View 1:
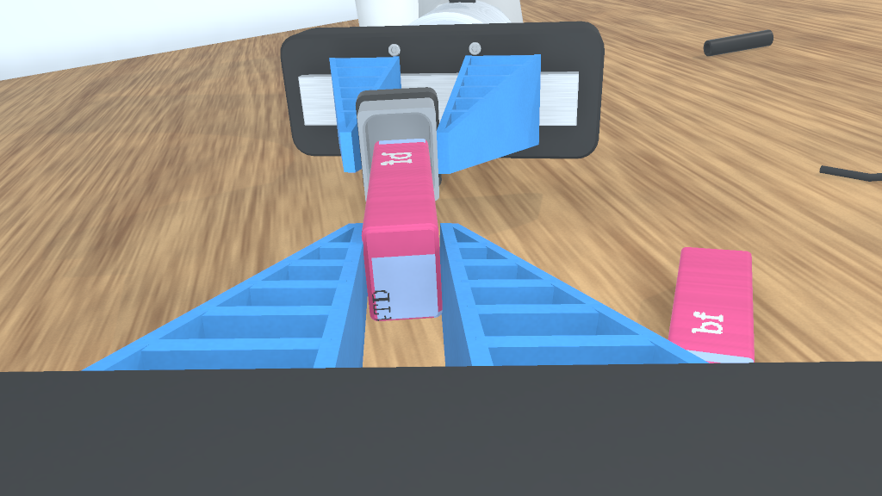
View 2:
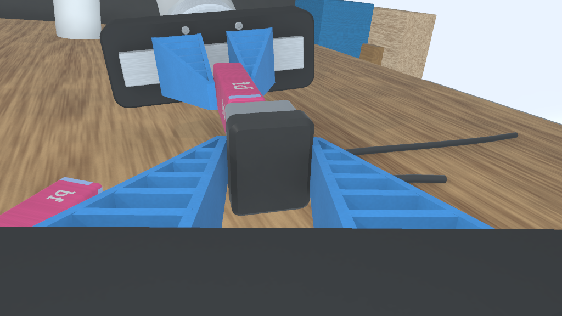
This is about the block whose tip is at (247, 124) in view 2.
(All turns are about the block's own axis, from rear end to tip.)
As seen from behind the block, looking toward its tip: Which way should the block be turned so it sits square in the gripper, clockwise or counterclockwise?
Clockwise
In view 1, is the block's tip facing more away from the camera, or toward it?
Away
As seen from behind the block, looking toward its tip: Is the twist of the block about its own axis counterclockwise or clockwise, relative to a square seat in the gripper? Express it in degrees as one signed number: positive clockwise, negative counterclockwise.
-4
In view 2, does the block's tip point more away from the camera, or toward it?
Toward
